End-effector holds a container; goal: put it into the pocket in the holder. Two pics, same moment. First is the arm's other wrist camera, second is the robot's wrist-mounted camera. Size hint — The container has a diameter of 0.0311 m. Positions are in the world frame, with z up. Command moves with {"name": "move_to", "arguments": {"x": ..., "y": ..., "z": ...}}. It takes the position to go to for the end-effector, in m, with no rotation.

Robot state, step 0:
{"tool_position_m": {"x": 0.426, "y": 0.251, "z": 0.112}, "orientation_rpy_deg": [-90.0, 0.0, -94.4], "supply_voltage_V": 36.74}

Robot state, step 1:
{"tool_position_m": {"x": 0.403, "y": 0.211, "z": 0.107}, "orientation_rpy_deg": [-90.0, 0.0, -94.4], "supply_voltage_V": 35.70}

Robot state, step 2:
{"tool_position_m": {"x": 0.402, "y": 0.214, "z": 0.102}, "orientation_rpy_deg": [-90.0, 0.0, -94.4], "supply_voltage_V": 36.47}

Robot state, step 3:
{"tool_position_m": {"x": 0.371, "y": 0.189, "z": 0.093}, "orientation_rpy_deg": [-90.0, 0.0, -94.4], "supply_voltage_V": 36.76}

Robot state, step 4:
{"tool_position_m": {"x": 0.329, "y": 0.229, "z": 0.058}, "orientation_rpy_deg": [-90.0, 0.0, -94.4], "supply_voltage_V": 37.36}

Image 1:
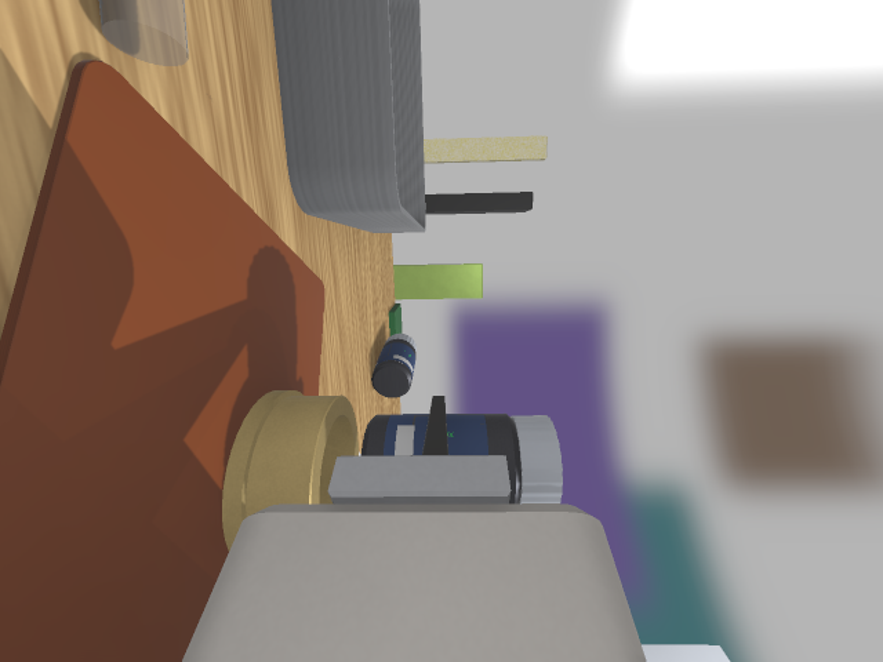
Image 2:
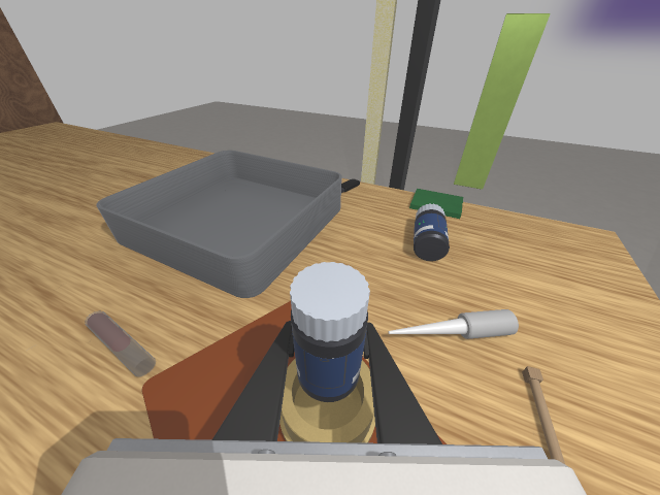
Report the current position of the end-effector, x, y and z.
{"x": 0.329, "y": 0.229, "z": 0.058}
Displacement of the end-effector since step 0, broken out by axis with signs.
{"x": -0.097, "y": -0.022, "z": -0.054}
